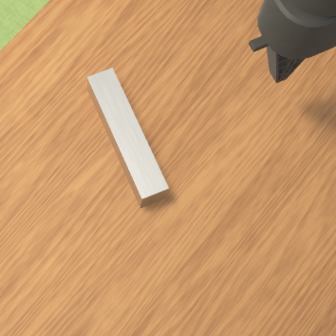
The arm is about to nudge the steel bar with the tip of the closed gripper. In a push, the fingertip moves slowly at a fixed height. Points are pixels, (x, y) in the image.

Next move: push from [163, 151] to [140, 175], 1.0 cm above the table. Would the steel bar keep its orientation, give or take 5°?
No.
